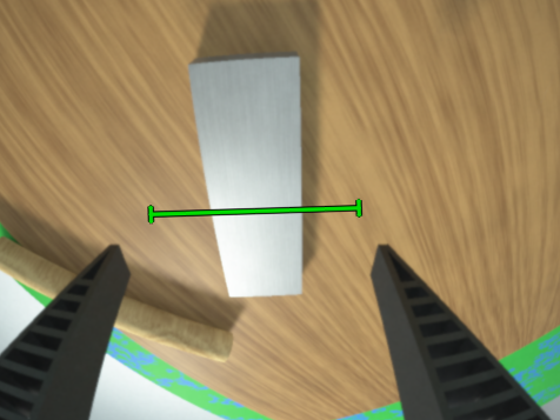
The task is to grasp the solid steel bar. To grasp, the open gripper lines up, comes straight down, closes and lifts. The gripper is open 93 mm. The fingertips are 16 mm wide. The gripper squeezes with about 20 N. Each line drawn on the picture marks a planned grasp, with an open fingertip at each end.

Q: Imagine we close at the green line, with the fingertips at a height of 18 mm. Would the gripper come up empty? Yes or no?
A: Yes
